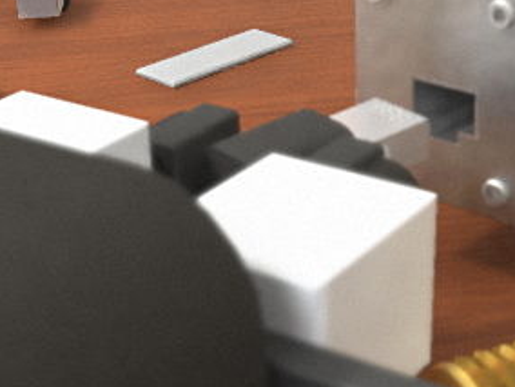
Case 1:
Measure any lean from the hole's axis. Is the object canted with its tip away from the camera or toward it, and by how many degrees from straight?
Tip toward the camera, 8.5°
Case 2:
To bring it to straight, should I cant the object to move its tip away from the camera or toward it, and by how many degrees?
Tip away from the camera, 8.5°
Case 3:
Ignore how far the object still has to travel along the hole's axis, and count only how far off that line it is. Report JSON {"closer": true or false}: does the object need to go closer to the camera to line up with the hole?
{"closer": false}
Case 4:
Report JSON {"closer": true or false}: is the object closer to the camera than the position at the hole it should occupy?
{"closer": true}
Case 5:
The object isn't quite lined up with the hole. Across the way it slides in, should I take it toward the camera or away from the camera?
away
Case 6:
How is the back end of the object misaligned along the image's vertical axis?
Tilted up
